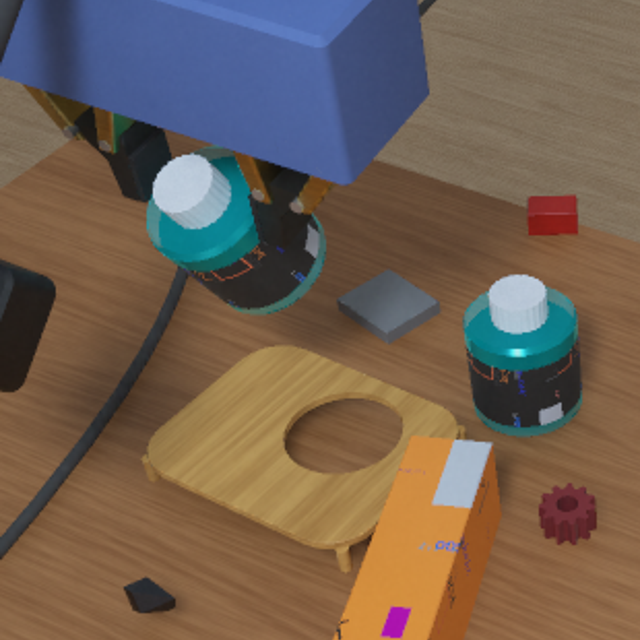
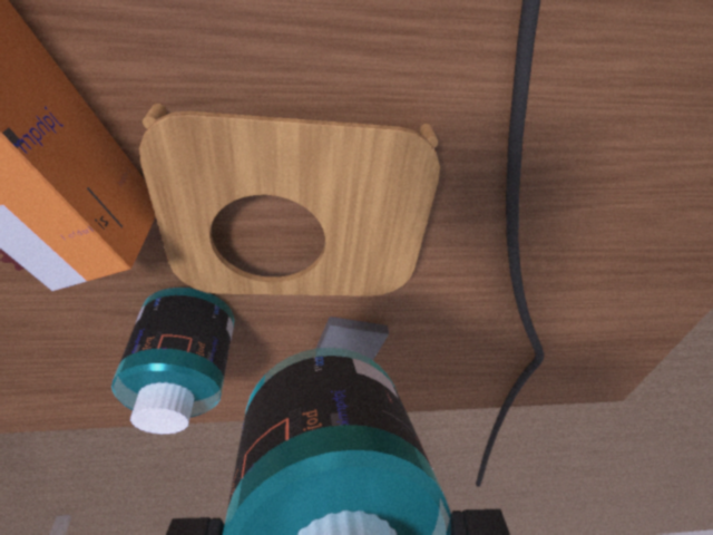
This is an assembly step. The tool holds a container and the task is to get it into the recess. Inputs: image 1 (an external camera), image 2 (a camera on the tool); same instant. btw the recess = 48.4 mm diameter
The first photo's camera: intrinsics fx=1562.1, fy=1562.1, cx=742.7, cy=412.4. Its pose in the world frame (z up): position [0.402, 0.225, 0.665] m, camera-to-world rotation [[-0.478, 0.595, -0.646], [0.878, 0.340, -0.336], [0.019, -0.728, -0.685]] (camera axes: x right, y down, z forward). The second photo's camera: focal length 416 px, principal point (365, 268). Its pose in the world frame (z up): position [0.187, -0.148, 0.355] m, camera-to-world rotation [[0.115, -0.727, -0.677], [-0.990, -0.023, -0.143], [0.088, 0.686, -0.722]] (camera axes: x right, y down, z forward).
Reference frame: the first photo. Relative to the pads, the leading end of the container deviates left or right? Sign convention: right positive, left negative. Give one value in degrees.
+9
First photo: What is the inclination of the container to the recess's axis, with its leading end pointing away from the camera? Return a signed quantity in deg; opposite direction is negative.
+19
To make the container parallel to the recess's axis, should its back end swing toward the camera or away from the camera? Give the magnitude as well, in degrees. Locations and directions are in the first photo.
away, 19°
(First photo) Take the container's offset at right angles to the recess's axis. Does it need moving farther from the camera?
No.
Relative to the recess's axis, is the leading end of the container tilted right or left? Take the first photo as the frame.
right
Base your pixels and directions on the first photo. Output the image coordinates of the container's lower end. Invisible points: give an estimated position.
(273, 261)
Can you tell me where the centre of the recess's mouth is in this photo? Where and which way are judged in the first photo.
(343, 432)
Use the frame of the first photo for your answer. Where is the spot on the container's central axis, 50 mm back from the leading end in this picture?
(200, 198)
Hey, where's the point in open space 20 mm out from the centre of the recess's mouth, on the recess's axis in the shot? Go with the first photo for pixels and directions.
(335, 396)
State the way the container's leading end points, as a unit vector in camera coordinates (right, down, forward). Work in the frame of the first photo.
[0.25, 0.36, 0.90]
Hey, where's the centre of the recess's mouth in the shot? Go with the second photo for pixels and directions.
(268, 242)
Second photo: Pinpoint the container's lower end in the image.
(324, 414)
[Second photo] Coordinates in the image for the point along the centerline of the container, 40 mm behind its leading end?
(337, 522)
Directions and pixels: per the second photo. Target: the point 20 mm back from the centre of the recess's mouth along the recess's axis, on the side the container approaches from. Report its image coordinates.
(264, 275)
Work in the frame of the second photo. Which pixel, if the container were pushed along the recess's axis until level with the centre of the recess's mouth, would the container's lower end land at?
(321, 251)
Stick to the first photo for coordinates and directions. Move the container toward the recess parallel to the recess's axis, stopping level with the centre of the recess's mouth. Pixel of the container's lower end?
(307, 407)
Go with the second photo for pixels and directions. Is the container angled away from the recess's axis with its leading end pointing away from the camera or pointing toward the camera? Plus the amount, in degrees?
away, 29°
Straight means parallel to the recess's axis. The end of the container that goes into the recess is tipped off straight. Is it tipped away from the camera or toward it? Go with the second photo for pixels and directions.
away
